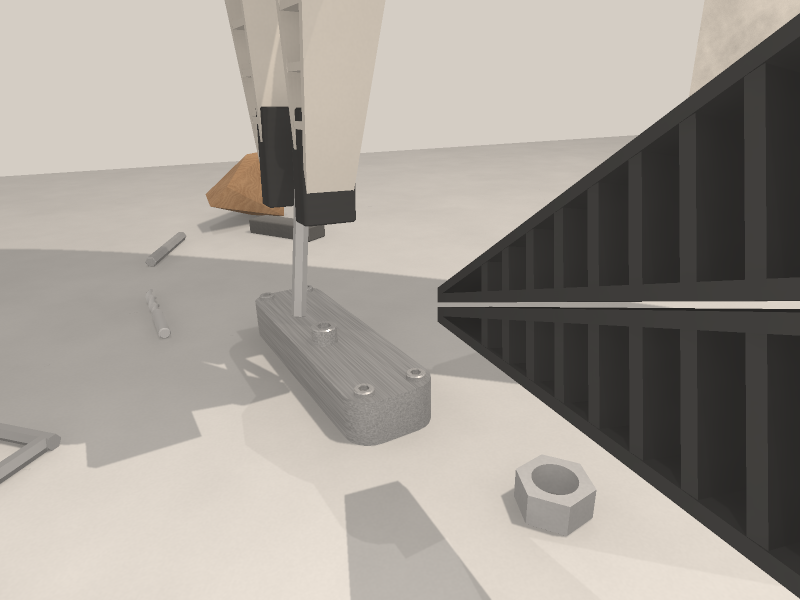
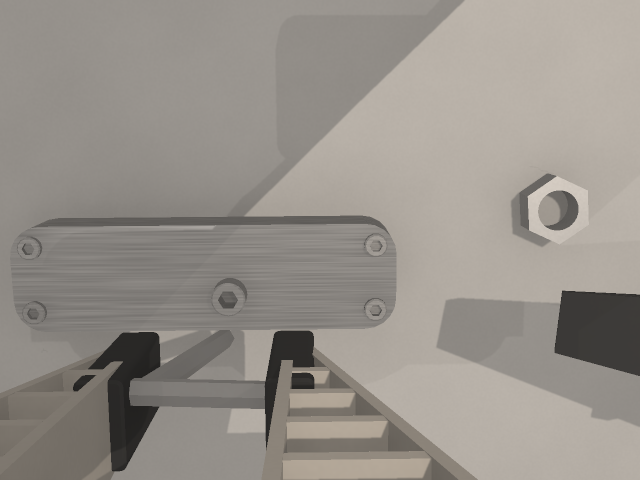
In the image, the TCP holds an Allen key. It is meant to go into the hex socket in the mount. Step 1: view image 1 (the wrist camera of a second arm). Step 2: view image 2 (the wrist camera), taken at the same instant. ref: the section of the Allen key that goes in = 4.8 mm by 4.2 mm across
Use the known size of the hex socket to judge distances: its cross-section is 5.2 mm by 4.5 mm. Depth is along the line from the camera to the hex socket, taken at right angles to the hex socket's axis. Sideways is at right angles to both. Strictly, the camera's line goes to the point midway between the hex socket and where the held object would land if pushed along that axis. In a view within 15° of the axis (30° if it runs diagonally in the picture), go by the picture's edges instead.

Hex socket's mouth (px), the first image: (323, 325)
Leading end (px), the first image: (298, 316)
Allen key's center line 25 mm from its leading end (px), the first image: (300, 240)
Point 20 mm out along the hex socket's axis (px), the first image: (319, 269)
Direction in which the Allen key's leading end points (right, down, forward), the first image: [-0.06, 0.98, 0.19]
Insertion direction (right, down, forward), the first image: [0.02, 0.93, 0.36]
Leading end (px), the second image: (225, 338)
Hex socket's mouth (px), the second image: (227, 300)
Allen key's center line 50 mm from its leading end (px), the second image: (163, 380)
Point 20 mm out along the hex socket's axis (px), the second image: (218, 322)
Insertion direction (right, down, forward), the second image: [-0.01, -0.18, 0.98]
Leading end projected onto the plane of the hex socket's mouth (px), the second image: (227, 331)
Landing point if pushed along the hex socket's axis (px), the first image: (300, 330)

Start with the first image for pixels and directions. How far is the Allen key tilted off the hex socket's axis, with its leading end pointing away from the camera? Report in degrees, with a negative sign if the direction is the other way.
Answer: -9.2

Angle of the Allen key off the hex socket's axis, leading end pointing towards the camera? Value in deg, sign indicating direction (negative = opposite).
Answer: 9.2

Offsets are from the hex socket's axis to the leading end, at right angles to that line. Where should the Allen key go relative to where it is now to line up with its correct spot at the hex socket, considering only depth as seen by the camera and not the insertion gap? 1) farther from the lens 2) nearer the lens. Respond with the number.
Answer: 1

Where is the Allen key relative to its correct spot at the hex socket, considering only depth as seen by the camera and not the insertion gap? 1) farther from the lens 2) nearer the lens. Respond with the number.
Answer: 2
